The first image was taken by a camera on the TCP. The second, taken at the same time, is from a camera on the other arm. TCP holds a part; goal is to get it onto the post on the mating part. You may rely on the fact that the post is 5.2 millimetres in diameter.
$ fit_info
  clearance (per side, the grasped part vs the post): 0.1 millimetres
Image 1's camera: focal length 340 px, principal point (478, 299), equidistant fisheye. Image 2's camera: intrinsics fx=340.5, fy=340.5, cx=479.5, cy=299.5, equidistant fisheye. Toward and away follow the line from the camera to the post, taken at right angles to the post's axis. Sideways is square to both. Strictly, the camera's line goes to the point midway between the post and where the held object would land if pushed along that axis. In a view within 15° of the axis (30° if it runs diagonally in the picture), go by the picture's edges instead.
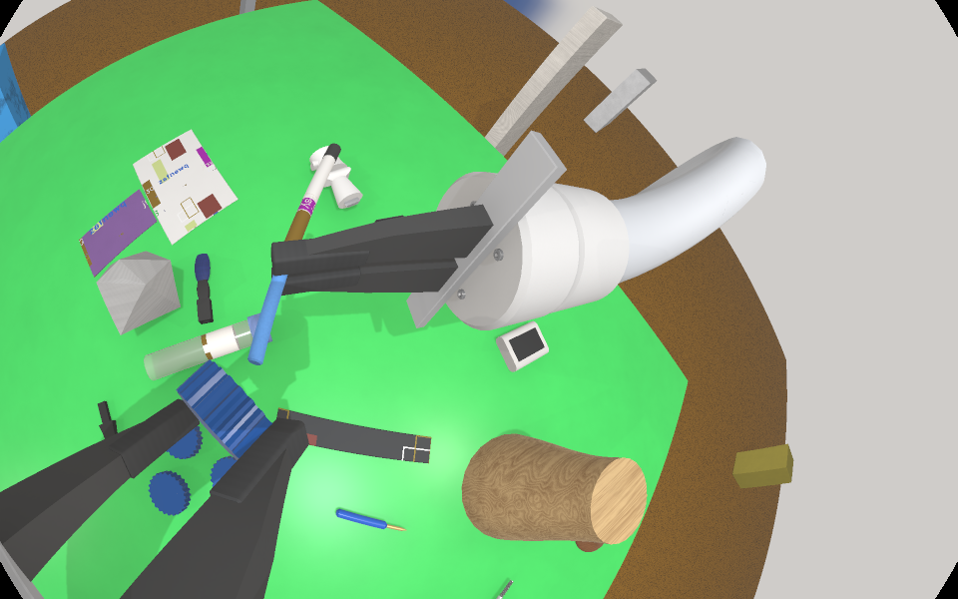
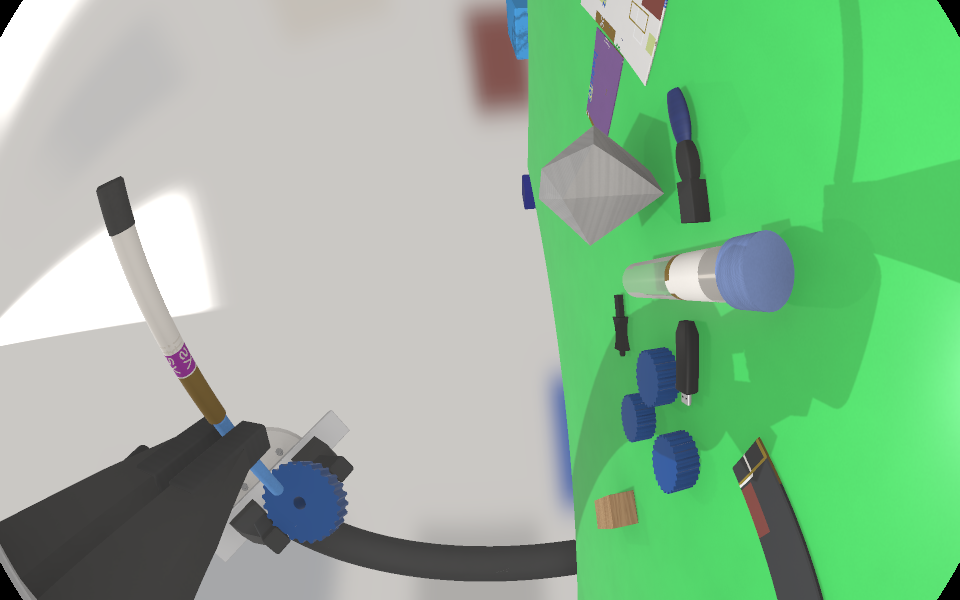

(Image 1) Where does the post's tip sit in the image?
(254, 362)

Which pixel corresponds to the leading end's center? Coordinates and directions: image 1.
(243, 404)

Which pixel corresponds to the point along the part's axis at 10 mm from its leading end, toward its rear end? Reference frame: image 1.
(222, 425)

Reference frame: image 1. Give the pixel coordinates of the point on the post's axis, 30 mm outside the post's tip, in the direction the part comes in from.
(237, 458)

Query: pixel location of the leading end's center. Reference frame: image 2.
(299, 503)

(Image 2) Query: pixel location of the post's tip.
(278, 490)

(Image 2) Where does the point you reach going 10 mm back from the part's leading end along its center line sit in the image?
(307, 500)

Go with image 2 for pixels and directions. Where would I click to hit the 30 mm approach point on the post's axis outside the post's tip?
(307, 519)

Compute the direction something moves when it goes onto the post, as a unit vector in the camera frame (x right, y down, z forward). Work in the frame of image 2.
[0.02, -0.83, -0.55]

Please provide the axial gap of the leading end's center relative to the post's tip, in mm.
13.0 mm

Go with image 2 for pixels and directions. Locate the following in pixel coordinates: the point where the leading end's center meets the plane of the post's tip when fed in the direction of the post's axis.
(286, 488)

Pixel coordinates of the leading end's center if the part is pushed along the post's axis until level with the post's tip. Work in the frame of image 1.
(252, 365)

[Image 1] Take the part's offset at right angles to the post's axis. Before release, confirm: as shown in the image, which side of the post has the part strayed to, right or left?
Left

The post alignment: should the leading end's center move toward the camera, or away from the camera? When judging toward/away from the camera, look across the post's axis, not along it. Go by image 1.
toward

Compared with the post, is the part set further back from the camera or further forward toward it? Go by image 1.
Further back

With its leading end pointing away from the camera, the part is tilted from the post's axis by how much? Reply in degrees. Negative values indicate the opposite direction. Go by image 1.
1.8

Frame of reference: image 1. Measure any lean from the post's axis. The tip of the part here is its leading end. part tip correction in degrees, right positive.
-32.3

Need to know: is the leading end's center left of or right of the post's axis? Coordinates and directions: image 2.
right

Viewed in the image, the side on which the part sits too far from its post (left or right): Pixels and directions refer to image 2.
Right

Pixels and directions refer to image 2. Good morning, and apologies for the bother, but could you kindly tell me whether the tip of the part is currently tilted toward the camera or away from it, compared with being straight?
Toward

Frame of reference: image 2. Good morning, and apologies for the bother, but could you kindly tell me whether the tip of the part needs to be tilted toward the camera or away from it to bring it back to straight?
Away
